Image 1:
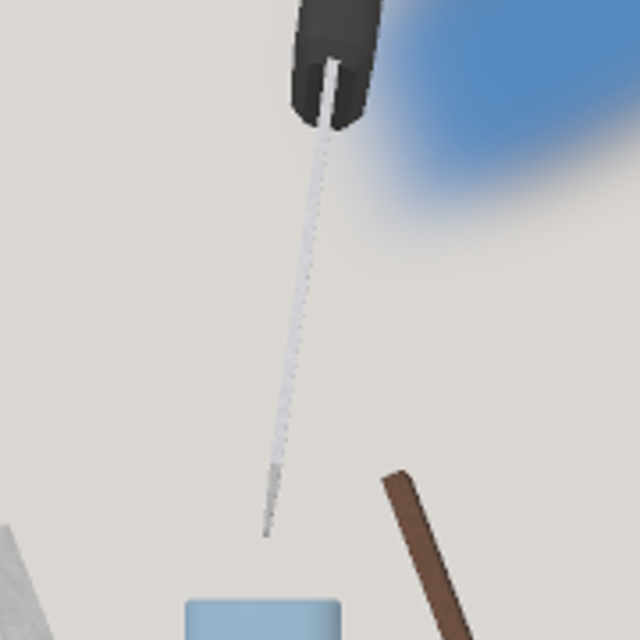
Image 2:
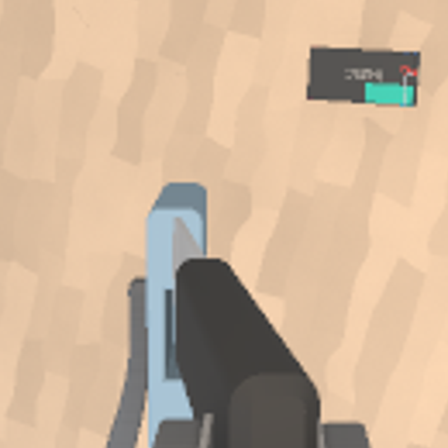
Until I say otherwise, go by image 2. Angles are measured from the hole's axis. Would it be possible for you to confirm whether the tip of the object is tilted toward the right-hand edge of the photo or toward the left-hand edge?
It is tilted toward the left-hand edge.
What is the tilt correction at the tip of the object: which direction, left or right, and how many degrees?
Right, 8°
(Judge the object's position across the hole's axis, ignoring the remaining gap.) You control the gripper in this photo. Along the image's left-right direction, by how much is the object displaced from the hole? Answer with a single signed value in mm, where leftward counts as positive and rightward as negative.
-1.0 mm
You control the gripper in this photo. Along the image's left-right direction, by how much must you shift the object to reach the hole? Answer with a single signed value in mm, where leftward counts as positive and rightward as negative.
+1.0 mm
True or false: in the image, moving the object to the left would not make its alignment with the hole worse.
True
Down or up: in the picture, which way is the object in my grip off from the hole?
up
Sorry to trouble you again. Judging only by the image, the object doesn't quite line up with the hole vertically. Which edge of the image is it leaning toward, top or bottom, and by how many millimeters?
Top, 21.5 mm
